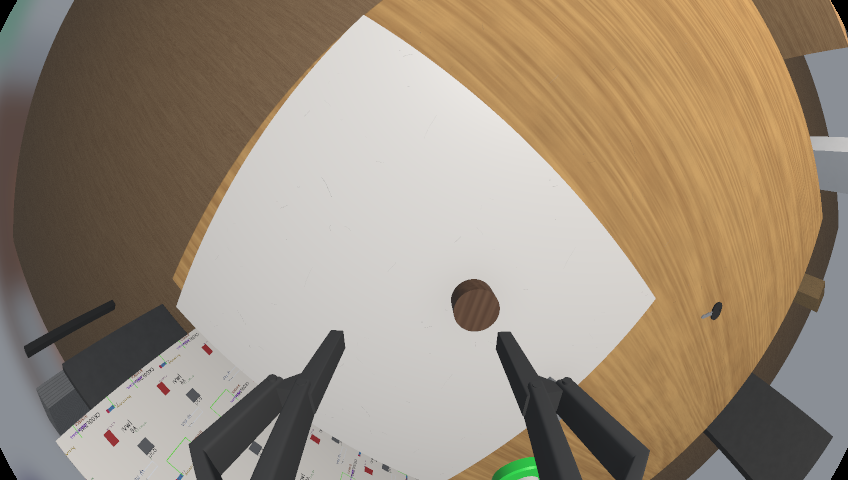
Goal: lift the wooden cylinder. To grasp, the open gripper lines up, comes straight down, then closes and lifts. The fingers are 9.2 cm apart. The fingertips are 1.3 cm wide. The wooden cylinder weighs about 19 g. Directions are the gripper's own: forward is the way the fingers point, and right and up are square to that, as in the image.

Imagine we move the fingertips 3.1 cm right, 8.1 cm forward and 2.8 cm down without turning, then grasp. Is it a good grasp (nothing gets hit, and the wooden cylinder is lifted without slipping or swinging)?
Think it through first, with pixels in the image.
Open fingertips: (404, 321) and (507, 320)
Their height above the table: 1.4 cm
Way in: clear.
The fingers overlap it by 1.2 cm from their tips.
They meet a corner or a slope.
That's too steep for friction to hold.
Answer: No.
